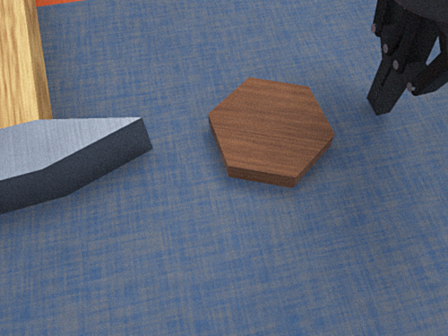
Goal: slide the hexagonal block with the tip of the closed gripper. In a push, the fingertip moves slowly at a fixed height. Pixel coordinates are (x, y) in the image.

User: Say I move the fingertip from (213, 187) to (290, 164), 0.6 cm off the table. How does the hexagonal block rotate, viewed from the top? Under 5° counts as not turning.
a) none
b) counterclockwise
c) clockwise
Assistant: b
